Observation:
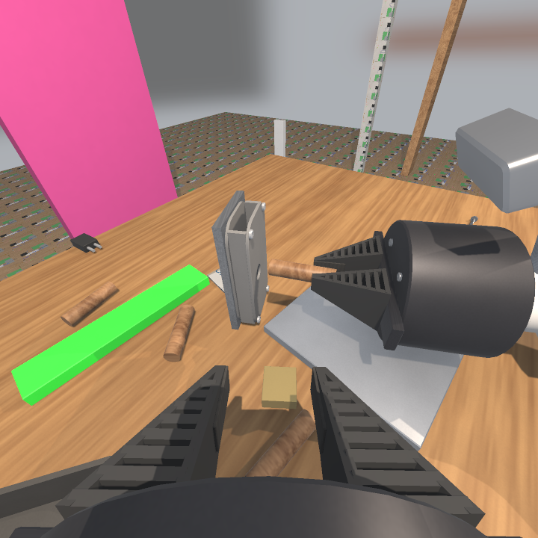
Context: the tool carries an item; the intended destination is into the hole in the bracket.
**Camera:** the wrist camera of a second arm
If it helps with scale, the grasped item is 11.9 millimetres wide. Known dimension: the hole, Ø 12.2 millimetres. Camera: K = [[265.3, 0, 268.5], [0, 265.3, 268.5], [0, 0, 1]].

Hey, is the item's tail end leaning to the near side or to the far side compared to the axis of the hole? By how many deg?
Near side, 4°
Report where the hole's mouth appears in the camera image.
(258, 271)
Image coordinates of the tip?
(270, 266)
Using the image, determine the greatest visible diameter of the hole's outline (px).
16 px
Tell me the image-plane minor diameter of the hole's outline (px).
3 px
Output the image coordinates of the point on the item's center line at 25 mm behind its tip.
(305, 272)
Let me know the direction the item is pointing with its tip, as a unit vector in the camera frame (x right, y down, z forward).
[-0.96, -0.16, 0.24]
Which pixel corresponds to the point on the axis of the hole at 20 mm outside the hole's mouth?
(285, 274)
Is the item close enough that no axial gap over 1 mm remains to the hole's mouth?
No
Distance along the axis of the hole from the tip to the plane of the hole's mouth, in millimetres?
9.2 mm
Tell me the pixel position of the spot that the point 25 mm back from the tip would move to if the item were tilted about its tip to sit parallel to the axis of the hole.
(305, 270)
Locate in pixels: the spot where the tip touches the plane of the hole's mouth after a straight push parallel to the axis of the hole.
(258, 265)
